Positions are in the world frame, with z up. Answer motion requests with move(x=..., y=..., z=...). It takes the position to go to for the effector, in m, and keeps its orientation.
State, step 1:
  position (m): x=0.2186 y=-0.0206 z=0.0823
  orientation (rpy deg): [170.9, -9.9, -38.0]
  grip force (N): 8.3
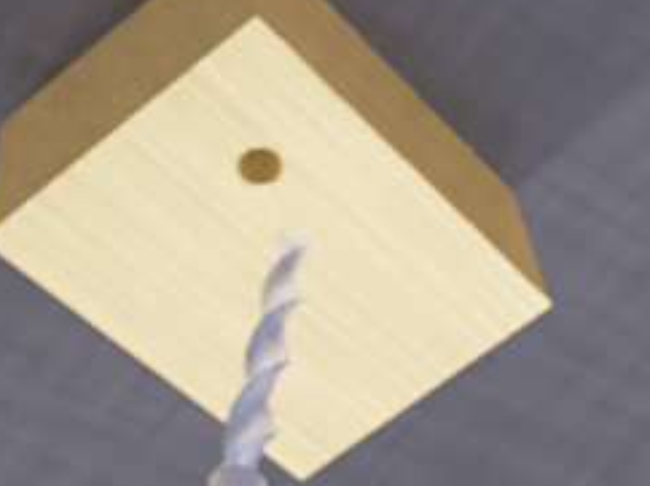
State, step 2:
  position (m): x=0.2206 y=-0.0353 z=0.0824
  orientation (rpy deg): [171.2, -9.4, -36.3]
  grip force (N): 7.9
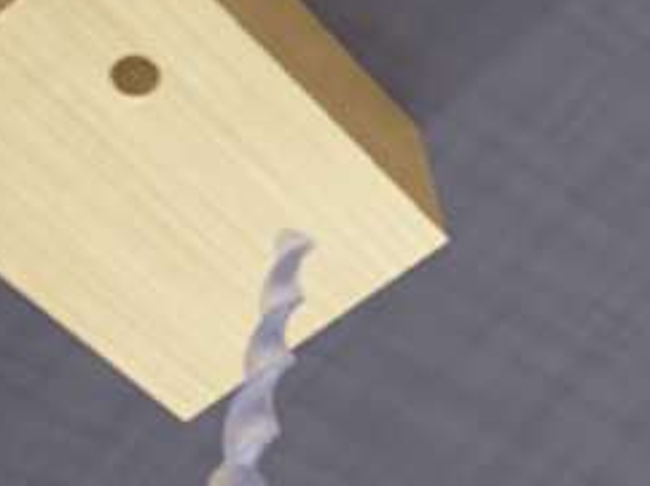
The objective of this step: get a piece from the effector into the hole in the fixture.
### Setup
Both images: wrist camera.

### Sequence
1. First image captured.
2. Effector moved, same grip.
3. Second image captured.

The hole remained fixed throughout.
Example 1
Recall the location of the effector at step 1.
x=0.2186 y=-0.0206 z=0.0823
